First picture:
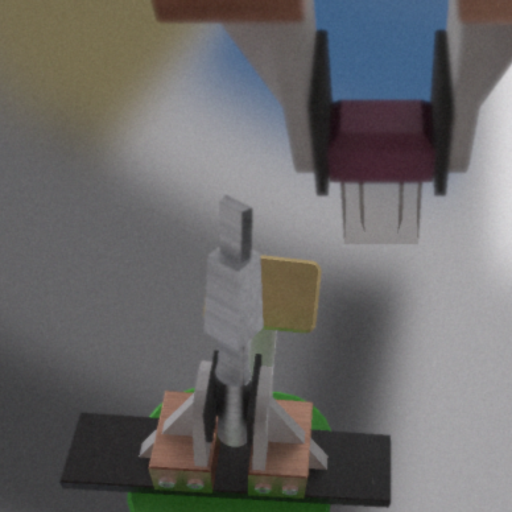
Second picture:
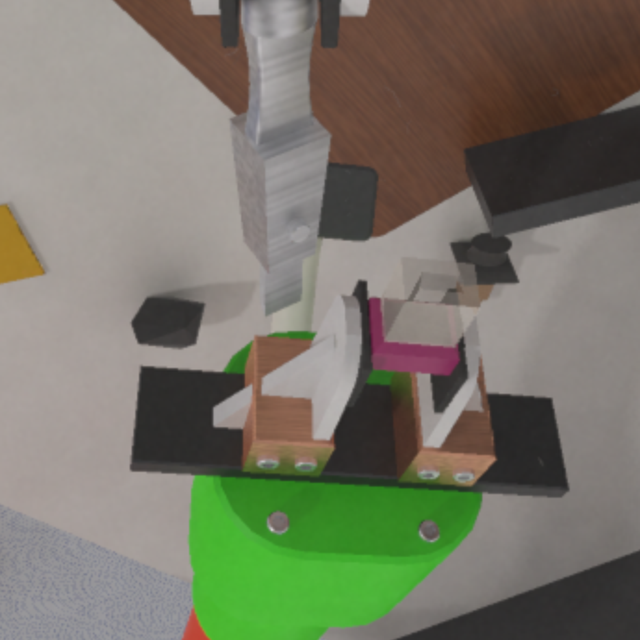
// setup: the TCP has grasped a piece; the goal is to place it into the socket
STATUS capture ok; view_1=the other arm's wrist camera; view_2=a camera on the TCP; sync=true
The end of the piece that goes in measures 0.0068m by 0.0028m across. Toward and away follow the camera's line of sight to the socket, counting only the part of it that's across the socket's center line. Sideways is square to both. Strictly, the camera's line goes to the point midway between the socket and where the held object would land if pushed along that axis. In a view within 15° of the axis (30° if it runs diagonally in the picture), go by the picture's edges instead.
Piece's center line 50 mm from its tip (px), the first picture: [233, 364]
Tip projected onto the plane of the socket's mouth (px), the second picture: [275, 313]
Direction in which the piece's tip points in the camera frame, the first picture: [0.16, -0.69, -0.71]
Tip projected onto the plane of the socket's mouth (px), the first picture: [231, 191]
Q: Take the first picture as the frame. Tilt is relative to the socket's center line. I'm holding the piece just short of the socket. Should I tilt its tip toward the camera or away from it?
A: Toward the camera.
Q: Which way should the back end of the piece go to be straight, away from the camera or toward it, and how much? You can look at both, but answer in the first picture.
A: Away from the camera, 6 degrees.
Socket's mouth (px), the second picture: [440, 282]
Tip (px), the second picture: [279, 303]
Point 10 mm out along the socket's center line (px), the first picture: [381, 261]
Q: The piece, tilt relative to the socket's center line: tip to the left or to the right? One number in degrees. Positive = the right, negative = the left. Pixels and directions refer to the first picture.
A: 10
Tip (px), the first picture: [234, 203]
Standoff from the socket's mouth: 3.4 mm
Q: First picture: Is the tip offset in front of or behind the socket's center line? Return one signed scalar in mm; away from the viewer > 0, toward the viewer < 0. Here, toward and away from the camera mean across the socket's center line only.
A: 13.8
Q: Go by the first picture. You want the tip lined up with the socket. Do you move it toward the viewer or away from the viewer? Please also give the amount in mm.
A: Toward, 13.8 mm
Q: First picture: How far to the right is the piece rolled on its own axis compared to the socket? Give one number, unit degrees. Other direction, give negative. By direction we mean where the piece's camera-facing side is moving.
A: -30
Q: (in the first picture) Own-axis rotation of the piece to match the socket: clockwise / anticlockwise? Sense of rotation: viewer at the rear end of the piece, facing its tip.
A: Clockwise
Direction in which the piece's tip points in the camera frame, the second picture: [-0.01, 0.69, 0.72]
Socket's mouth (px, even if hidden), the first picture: [381, 226]
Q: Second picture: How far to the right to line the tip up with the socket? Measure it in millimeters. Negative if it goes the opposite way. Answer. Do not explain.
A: 22.9
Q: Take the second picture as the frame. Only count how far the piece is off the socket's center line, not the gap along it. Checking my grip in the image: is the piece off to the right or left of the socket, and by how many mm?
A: Left, 22.9 mm
